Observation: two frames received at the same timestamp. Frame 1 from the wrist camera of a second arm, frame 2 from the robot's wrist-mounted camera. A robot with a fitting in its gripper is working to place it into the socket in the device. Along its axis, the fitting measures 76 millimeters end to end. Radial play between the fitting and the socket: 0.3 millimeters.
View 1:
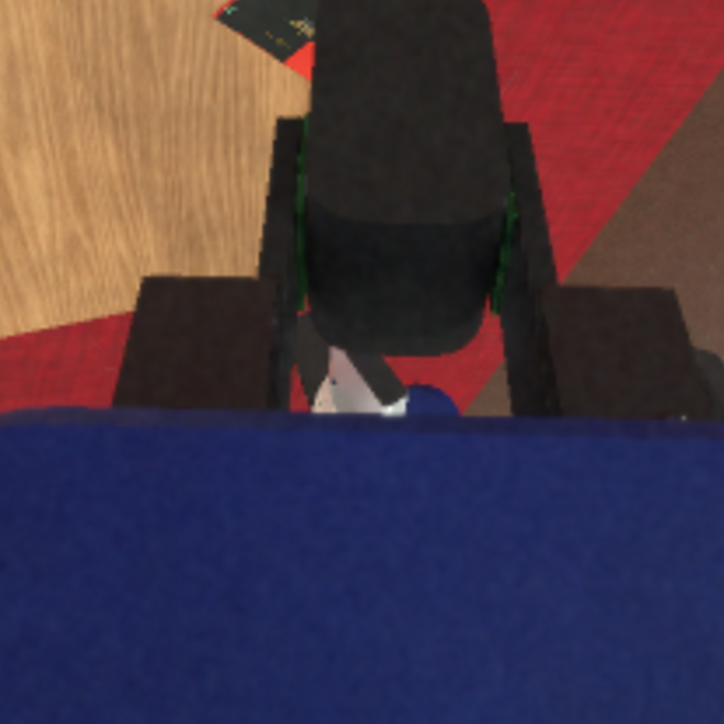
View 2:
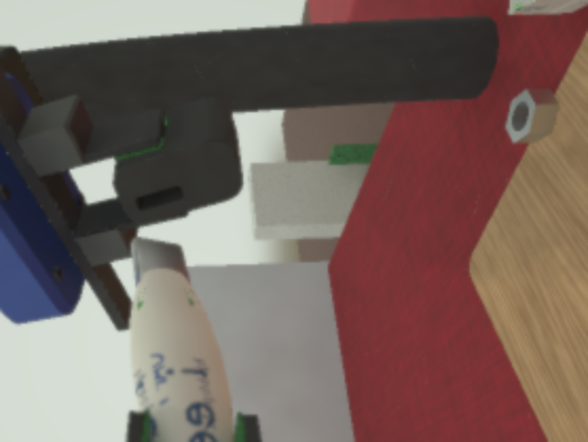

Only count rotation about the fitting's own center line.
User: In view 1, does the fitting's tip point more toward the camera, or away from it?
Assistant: Toward

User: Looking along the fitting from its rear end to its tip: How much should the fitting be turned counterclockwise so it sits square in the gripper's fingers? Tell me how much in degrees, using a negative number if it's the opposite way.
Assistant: 16
